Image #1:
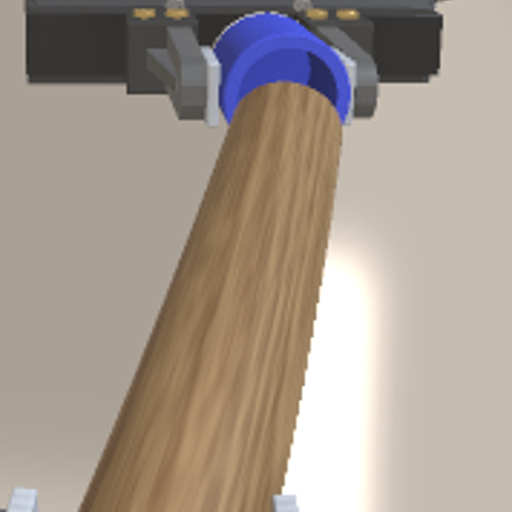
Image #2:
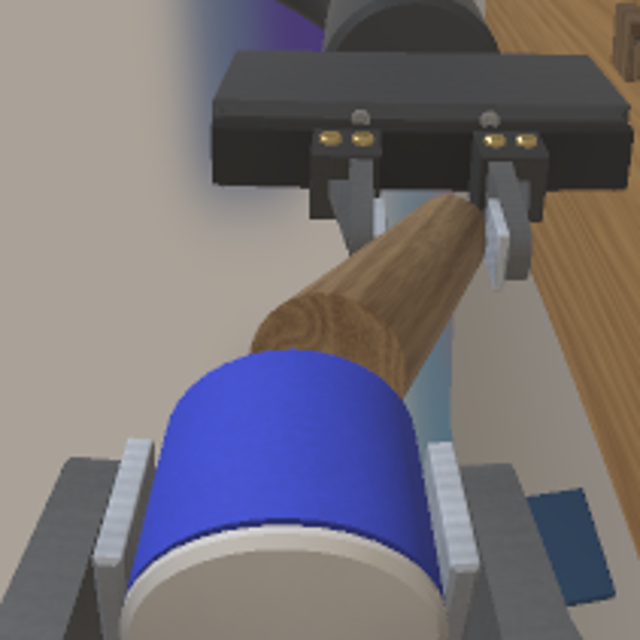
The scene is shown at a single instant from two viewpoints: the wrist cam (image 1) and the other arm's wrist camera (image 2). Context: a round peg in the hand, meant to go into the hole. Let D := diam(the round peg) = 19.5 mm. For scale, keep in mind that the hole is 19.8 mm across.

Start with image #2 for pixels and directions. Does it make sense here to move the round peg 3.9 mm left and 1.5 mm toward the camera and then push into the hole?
Not yet. Swing the round peg's back end 17° left and 15° toward the camera, pivoting on its tip. Then make that move, and slide it straight in.
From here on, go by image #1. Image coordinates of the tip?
(286, 131)
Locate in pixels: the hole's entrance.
(288, 98)
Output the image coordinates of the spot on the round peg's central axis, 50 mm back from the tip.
(234, 332)
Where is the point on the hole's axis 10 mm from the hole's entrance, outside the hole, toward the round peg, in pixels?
(299, 112)
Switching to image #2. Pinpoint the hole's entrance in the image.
(290, 452)
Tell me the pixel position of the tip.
(325, 371)
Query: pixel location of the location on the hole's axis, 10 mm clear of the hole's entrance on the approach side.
(291, 398)
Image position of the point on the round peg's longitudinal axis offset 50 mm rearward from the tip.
(403, 286)
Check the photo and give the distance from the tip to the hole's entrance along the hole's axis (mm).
17.8 mm
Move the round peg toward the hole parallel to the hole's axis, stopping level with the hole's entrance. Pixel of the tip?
(328, 462)
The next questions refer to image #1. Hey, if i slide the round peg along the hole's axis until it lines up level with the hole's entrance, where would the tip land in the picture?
(267, 105)
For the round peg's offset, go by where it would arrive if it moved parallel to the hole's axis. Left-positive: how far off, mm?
3.9 mm
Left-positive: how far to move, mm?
-3.9 mm
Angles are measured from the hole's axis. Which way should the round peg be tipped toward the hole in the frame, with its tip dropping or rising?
dropping
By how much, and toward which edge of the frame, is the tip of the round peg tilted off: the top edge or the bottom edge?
14° toward the top edge
